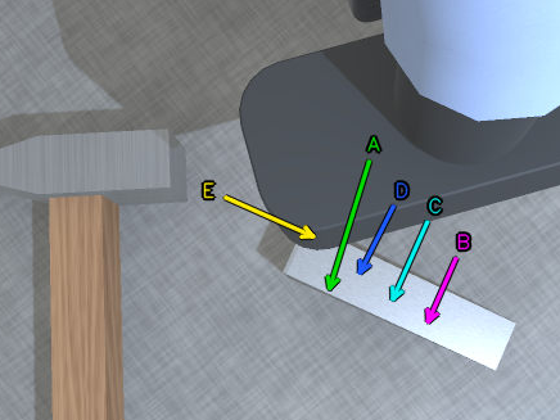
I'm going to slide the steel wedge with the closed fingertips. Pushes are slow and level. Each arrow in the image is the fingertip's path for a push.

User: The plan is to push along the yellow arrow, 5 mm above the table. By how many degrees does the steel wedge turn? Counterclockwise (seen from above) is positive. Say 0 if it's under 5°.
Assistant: 0
